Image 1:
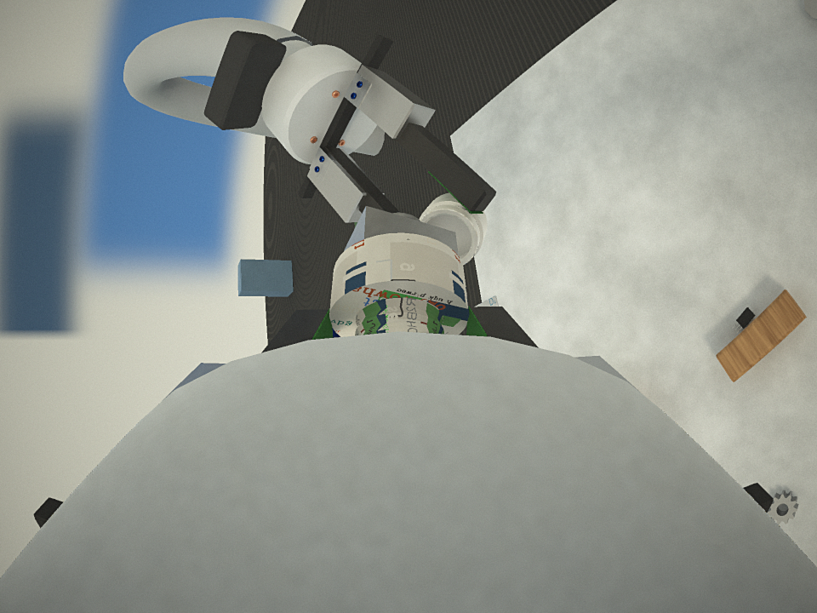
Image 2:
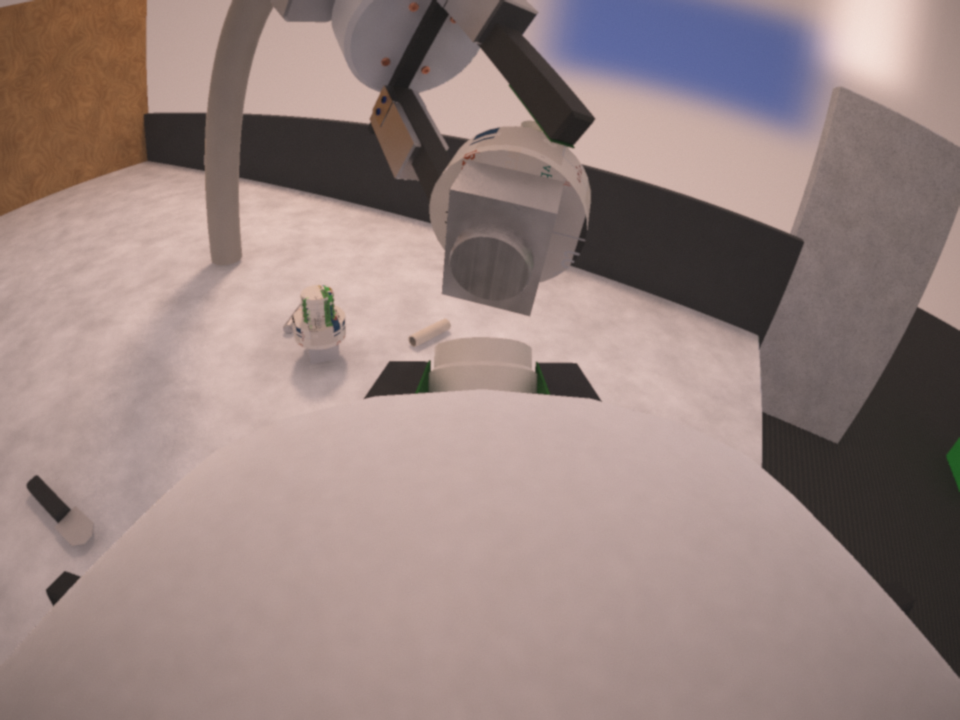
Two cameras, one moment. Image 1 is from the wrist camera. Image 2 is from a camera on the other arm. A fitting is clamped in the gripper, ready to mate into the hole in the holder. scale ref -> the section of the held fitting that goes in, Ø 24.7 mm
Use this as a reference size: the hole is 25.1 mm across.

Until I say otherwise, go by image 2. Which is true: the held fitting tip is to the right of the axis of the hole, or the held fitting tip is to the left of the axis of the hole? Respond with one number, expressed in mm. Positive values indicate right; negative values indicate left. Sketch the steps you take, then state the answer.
Leading end at (488, 270), hole at (483, 348)
Gap along the axis ≈ 18.8 mm
Pushed straight in, it lands at (488, 332)
Its miss has a component of 5.1 px right
Scale that way ≈ 3.33 px/mm
Offset = 5.1 / 3.33 = 1.5 mm
Final answer: +1.5

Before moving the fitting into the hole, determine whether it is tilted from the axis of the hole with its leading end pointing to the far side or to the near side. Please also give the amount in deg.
Near side, 29 deg

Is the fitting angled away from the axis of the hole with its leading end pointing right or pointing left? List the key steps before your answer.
Leading end at (488, 270)
50 mm back along its center line: (519, 189)
If it were straight, that would be at (489, 134)
The difference has a component of 31.7 px right
At about 2.84 px/mm, that's 31.7 / 2.84 = 11.2 mm
Its rear end leans asin(11.2 / 50) = 13° that way, so its leading end points left
Final answer: Left

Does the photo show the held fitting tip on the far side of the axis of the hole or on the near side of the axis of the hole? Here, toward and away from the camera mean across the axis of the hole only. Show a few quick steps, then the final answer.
Image 2: leading end at (488, 270), hole at (483, 348)
Image 1: leading end at (398, 231), hole at (446, 239)
Let g be the gap along the axis, d the offset away from image 2's camera, and s the offset to the right in image 2
s ≈ 1.5 mm
In image 2 it looks 22.9 mm out along the axis: 0.97 g - 0.22 d = 22.9
In image 1 it looks -20.6 mm across the axis (right is positive): 0.99 d - 0.1 s = -20.6
Solving: g = 18.9 mm, d = -20.7 mm
Final answer: Near side
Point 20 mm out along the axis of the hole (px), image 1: (436, 256)
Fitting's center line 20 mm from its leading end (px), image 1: (398, 266)
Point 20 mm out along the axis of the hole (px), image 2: (483, 290)
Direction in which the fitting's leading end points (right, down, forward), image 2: [-0.24, 0.74, -0.63]
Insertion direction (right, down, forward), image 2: [-0.01, 0.98, -0.20]
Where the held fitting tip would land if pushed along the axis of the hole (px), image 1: (410, 217)
